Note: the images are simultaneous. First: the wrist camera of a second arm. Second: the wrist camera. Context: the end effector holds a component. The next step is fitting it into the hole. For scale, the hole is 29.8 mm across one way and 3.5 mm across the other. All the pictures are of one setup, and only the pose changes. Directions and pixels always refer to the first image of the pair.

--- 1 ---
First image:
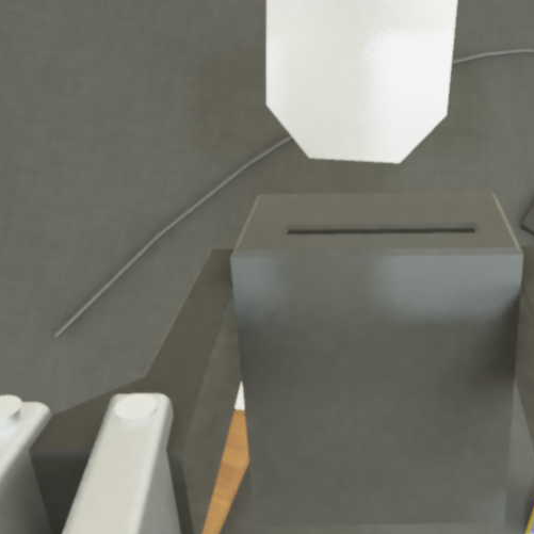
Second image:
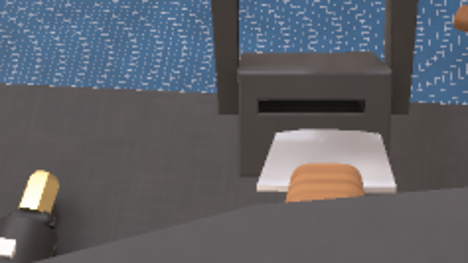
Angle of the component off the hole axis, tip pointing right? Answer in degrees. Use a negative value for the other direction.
-4
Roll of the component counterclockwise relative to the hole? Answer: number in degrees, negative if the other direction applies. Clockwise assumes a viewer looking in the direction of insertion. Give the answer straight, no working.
0
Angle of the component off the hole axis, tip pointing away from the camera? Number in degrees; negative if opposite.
2
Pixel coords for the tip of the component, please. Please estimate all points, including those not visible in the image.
(354, 159)
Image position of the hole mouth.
(381, 228)

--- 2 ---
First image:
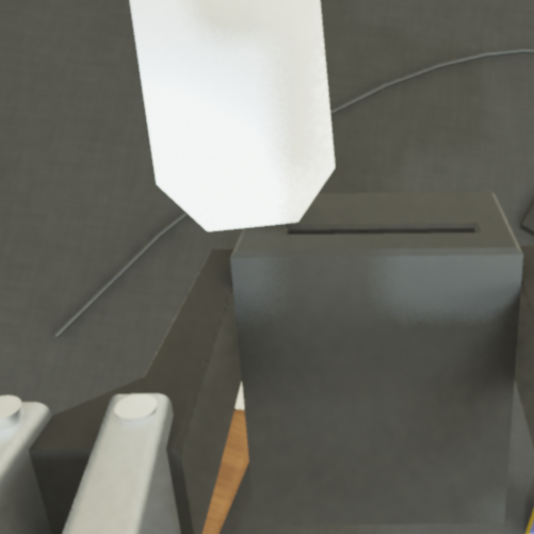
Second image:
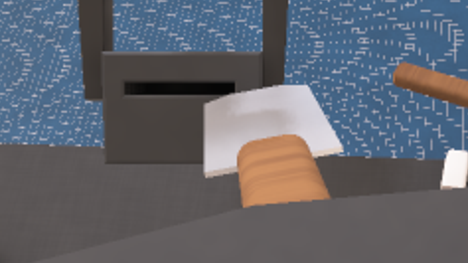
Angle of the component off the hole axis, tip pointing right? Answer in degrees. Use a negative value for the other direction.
3
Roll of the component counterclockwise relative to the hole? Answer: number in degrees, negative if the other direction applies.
10
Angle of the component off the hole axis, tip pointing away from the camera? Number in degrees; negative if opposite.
-10
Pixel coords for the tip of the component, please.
(253, 226)
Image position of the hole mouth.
(381, 228)

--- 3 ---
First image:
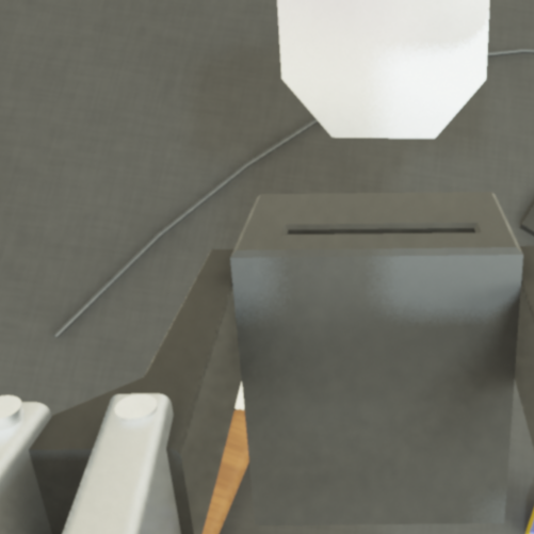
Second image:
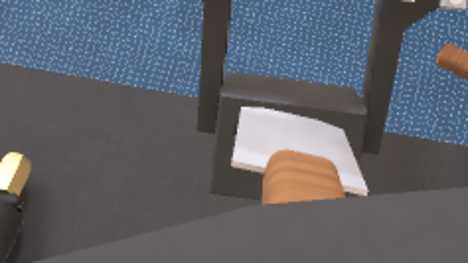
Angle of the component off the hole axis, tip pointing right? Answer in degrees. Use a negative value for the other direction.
0
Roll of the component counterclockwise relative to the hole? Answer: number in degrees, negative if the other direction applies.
-5
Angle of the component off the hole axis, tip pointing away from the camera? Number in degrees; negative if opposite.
0
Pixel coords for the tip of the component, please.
(383, 137)
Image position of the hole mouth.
(381, 228)
